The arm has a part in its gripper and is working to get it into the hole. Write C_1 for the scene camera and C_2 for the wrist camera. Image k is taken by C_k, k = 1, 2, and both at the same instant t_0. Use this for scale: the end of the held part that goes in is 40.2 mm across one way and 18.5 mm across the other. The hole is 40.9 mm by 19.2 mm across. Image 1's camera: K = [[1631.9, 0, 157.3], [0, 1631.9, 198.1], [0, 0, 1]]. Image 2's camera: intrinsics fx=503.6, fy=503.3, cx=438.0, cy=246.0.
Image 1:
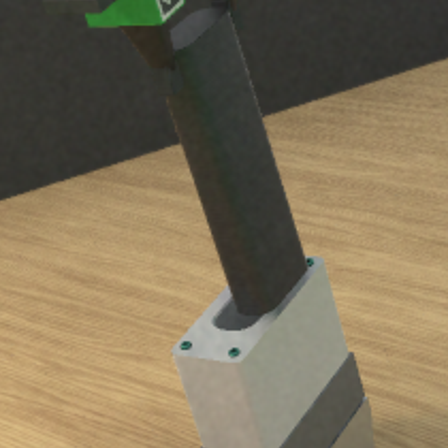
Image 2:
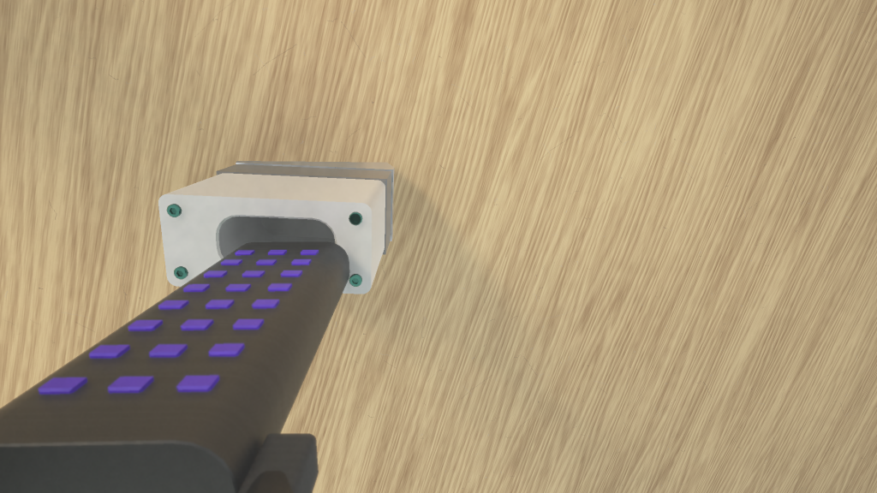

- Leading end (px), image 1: (272, 288)
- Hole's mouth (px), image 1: (252, 299)
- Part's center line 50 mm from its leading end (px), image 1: (238, 180)
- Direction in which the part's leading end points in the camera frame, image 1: [0.30, 0.87, 0.40]
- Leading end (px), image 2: (292, 267)
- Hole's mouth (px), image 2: (276, 244)
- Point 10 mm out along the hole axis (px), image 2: (267, 253)
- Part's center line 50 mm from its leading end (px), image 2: (245, 319)
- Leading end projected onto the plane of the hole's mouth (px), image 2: (293, 265)
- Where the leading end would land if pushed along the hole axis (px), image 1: (274, 293)
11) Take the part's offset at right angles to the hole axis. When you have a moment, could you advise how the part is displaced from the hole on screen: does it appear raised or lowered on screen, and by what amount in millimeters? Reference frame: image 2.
Lowered, 7.6 mm
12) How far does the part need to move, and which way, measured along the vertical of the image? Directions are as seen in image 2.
7.6 mm toward the top
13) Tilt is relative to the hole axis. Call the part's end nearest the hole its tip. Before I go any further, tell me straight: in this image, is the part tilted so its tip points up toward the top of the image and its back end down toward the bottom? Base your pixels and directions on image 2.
No
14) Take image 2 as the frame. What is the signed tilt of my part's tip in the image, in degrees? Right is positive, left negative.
-2°
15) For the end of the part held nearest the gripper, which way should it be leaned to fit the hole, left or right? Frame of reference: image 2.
left
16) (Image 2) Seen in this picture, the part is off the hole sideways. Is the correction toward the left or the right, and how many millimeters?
Toward the left, 5.5 mm
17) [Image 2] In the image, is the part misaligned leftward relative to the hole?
No
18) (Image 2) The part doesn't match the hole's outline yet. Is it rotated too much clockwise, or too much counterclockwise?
It's rotated too much counterclockwise.
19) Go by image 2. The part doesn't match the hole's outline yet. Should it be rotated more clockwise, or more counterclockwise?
It should be rotated more clockwise.
